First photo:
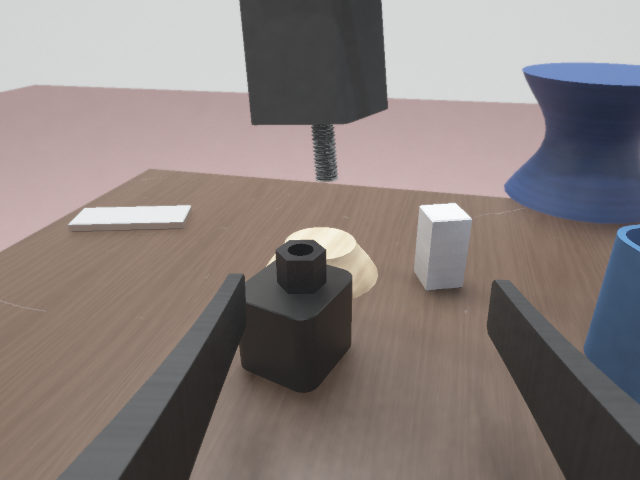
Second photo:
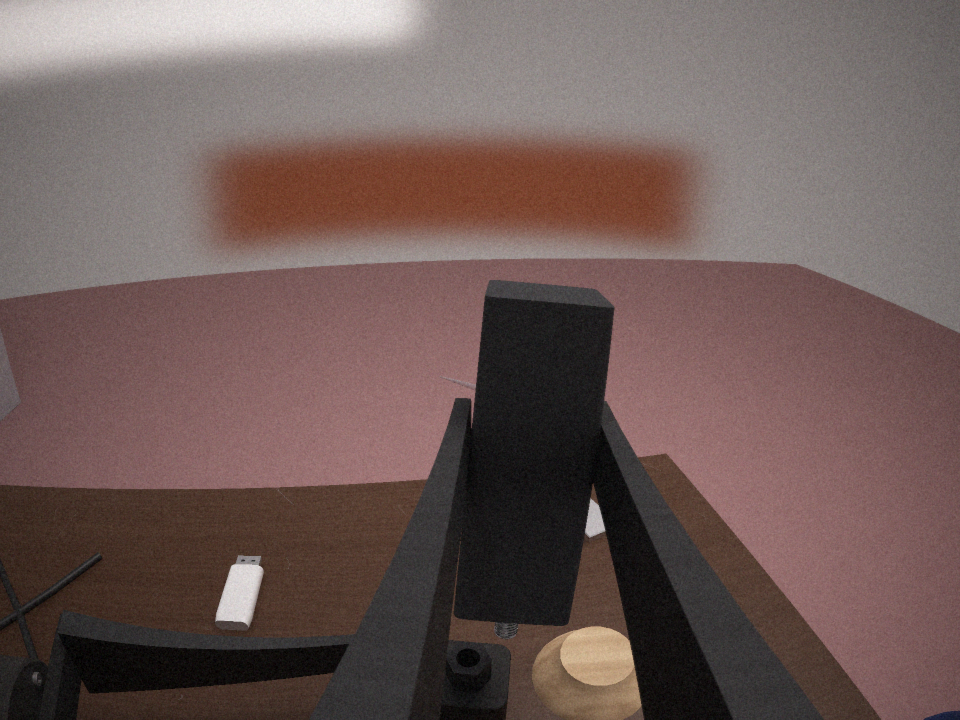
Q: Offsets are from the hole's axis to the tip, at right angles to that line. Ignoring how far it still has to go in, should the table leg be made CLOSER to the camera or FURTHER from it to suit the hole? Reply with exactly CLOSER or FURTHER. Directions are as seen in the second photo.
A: FURTHER
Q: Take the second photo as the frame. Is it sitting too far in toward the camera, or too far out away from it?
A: Too far in toward the camera
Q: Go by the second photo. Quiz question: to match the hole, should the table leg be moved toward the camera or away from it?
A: Away from it
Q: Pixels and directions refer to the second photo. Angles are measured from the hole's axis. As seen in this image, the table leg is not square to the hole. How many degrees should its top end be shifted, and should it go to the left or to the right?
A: 3 degrees, to the left
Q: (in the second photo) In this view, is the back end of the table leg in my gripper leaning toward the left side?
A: No
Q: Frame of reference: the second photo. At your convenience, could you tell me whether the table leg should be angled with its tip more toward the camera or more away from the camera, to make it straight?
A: Away
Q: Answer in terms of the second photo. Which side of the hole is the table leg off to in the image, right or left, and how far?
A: Right, 12.7 mm
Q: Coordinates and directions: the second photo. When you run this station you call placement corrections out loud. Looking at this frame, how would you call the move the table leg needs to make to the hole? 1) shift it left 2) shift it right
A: 1
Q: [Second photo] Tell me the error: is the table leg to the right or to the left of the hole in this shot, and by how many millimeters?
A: To the right, 12.7 millimeters
